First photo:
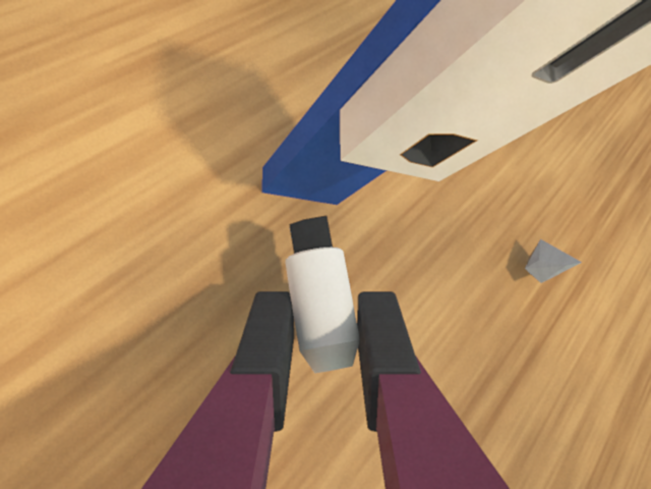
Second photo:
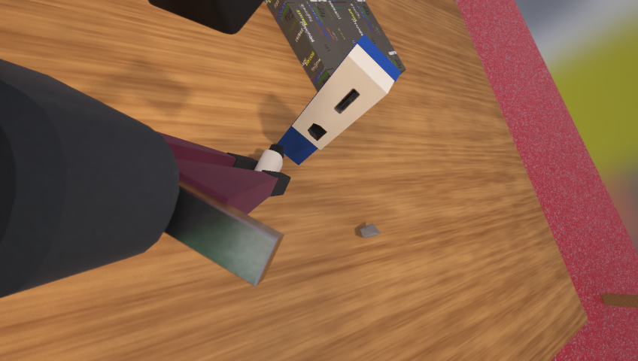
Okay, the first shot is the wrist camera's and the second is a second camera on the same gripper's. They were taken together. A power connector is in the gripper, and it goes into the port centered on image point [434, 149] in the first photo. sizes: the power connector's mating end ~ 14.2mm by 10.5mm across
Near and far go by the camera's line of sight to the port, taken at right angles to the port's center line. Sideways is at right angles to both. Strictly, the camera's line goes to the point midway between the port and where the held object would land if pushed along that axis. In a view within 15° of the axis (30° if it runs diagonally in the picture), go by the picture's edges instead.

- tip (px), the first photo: [308, 225]
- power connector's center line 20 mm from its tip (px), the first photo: [320, 295]
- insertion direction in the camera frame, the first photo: [0.00, -0.97, 0.26]
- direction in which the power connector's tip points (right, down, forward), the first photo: [-0.17, -0.95, 0.24]
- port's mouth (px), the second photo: [316, 131]
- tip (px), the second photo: [277, 149]
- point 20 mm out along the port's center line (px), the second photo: [303, 149]
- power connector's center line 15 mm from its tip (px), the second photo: [270, 163]
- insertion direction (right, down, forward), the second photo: [0.45, -0.73, 0.52]
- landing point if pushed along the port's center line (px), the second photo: [282, 143]
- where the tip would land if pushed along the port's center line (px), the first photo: [308, 199]
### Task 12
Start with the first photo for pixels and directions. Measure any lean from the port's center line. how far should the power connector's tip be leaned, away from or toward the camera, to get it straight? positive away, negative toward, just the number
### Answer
+2°
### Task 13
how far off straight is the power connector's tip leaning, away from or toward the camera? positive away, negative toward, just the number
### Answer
-2°
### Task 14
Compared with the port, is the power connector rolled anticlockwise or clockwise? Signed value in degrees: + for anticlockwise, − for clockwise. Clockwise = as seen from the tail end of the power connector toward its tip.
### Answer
26
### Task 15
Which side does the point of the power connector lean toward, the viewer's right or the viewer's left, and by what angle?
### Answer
The viewer's left, 10°
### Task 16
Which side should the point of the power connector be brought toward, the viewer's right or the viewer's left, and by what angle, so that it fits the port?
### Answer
The viewer's right, 10°
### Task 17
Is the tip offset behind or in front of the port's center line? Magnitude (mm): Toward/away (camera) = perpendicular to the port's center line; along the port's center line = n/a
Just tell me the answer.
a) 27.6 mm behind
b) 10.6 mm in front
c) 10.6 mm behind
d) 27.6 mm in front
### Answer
a
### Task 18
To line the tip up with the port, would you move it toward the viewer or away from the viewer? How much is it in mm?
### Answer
27.6 mm toward
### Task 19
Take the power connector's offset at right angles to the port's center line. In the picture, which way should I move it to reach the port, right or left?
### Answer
right
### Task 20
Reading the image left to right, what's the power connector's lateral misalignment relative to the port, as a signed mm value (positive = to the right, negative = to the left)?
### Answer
-31.7 mm
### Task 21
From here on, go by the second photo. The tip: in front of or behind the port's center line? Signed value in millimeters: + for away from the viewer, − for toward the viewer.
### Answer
39.3
